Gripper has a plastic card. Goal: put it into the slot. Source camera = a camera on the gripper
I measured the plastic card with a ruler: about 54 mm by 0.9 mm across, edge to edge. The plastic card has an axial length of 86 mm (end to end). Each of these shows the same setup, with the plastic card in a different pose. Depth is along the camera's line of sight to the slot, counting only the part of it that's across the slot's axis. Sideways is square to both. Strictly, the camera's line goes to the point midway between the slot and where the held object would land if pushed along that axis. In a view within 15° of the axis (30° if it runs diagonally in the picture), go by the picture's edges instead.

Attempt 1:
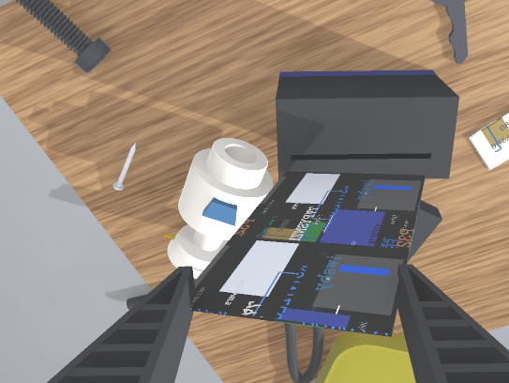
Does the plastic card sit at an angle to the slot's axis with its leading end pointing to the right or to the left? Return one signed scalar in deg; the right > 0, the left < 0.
16.9

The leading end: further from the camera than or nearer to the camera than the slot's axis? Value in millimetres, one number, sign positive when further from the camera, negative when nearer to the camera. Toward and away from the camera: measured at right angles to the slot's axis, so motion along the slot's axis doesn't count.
3
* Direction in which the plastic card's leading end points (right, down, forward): [0.30, -0.41, 0.86]

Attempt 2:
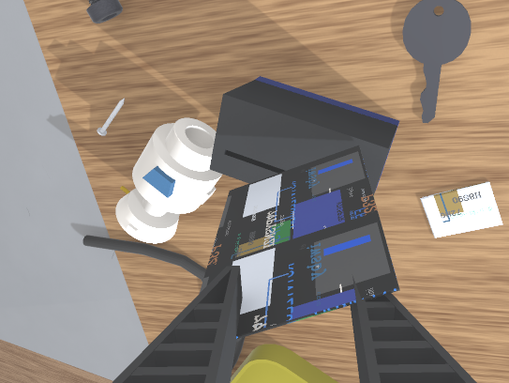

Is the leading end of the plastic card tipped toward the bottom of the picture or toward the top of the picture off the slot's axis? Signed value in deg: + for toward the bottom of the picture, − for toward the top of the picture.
-4.8

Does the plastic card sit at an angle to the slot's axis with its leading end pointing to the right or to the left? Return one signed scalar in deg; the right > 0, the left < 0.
-15.8

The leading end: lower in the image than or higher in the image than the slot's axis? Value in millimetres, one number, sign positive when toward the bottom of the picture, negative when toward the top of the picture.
-5
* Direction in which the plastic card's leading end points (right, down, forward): [0.00, -0.44, 0.90]

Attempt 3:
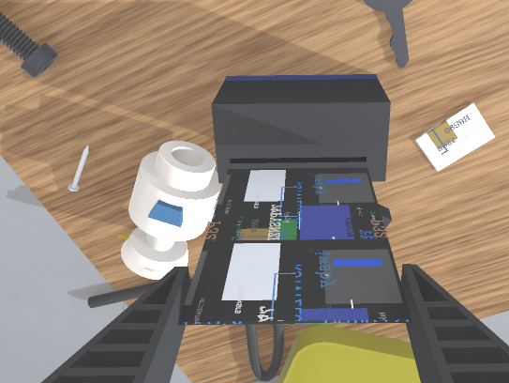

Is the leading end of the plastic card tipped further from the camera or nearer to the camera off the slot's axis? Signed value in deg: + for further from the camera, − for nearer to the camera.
0.0

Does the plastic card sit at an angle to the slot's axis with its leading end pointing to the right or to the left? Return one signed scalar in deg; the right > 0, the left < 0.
0.0

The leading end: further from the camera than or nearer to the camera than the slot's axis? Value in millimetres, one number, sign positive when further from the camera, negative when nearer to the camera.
0
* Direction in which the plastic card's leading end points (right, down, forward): [0.00, -0.44, 0.90]

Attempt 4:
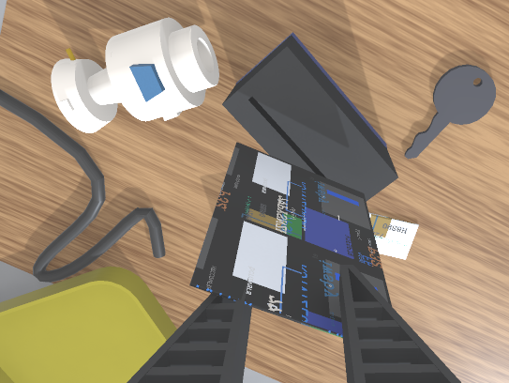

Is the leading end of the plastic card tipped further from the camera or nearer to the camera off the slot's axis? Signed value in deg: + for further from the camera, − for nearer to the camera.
-2.7

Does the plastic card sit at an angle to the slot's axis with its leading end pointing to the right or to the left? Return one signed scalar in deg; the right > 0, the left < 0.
-1.6

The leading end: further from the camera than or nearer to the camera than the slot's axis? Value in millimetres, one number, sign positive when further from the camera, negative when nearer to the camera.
5
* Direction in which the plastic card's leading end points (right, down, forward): [0.00, -0.44, 0.90]

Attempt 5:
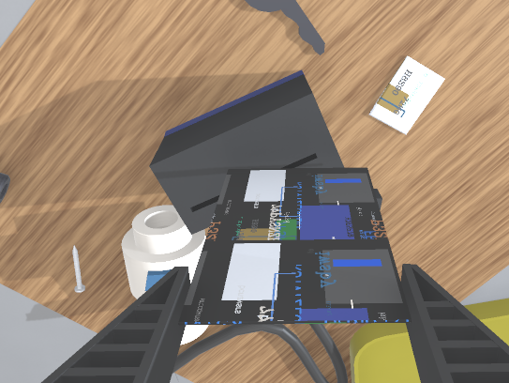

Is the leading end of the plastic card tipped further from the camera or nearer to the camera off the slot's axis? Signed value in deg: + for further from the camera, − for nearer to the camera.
-1.9

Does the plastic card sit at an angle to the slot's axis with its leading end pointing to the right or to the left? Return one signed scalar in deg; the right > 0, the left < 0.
5.4

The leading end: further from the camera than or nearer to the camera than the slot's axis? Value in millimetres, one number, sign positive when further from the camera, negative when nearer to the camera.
-6
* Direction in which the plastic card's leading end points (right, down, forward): [0.00, -0.44, 0.90]

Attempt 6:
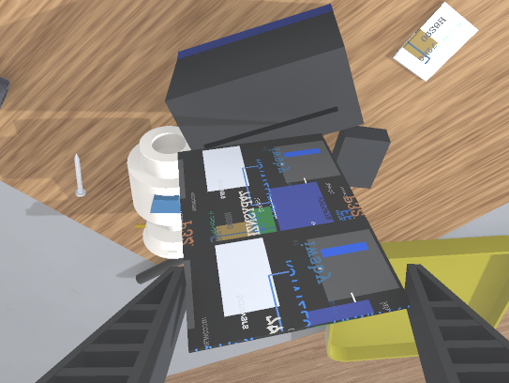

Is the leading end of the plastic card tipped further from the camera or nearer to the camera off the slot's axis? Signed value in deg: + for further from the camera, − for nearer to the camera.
3.6

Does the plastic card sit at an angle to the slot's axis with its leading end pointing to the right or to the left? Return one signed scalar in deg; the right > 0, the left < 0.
-9.2

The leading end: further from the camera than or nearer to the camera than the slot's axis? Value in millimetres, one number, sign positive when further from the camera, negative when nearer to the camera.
0
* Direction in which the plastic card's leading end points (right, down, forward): [-0.23, -0.57, 0.79]

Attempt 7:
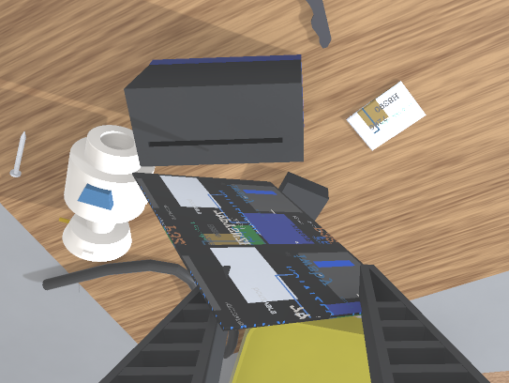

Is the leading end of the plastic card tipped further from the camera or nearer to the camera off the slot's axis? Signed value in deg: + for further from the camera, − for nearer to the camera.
14.3

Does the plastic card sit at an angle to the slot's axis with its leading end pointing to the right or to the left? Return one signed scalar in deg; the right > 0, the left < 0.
-26.1

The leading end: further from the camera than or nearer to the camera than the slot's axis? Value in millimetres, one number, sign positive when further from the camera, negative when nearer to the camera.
4
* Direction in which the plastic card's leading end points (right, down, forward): [-0.49, -0.39, 0.78]

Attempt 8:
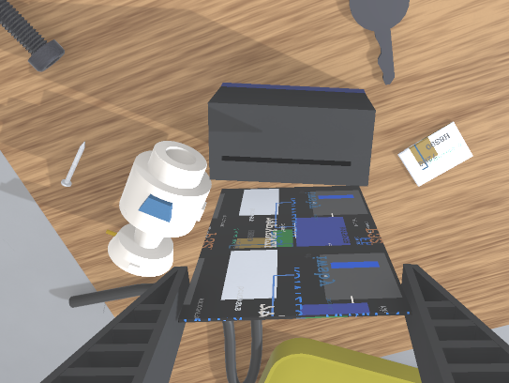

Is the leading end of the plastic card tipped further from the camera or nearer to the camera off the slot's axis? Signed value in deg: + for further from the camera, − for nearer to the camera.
2.1

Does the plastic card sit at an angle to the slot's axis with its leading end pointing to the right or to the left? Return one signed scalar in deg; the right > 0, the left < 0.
-1.7

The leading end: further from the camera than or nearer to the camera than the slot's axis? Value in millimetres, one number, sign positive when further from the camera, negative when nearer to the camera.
5
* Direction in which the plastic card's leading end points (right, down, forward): [-0.04, -0.33, 0.94]
